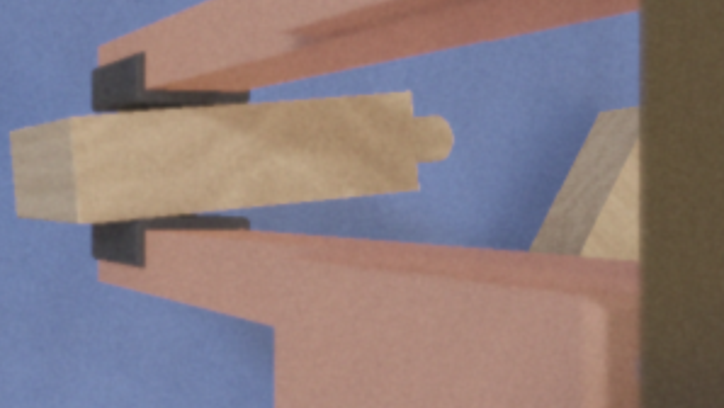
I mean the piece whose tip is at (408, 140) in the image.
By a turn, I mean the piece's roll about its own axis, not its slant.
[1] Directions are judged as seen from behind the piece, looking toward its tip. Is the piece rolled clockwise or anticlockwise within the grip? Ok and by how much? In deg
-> 0°
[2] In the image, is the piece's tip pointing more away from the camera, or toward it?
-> away
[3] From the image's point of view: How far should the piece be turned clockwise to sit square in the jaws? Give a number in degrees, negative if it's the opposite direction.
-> 0
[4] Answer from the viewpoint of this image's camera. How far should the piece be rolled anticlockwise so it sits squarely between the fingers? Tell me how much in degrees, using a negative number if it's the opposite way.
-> 0
